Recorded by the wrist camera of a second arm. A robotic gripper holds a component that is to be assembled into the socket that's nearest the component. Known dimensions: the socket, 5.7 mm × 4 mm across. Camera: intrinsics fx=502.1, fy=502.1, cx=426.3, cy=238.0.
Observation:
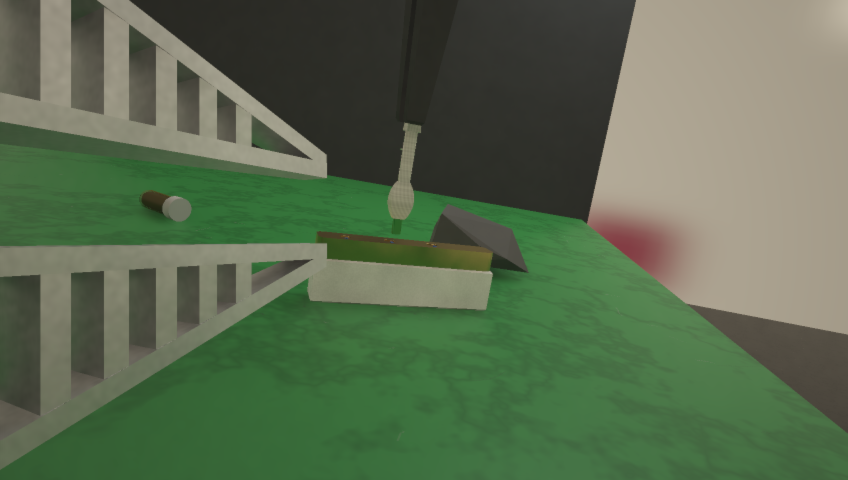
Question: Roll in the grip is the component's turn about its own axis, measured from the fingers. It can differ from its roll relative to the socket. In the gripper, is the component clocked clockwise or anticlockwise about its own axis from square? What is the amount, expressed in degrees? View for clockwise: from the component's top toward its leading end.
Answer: Unclear from this view: somewhere between 41° clockwise and 11° anticlockwise. I'd look again from closer, or from another side.
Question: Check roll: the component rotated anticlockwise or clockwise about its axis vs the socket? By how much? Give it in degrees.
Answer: Hard to tell from this view: somewhere between 35° clockwise and 17° anticlockwise. I'd look again from closer, or from another side.
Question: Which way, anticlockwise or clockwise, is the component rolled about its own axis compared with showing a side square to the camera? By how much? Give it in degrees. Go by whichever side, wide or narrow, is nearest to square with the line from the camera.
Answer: Unclear from this view: somewhere between 1° anticlockwise and 53° anticlockwise. A closer look or another angle would help.
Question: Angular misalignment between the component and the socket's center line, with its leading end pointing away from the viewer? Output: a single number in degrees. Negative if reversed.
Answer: 0
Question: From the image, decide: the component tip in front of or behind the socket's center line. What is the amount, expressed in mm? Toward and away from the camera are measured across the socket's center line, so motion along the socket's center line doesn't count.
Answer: Unclear from this view: probably between 3.0 mm in front and 10.0 mm behind. A closer look or another angle would help.
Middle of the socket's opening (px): (389, 240)
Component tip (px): (395, 233)
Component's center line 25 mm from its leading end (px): (402, 189)
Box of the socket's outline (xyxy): [384, 239, 395, 241]
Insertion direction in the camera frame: [-0.16, 0.97, 0.17]
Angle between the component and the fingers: 3°
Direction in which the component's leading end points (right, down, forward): [-0.16, 0.97, 0.17]
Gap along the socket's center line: 3.6 mm
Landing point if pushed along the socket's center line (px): (394, 240)
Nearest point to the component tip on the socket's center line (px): (390, 234)
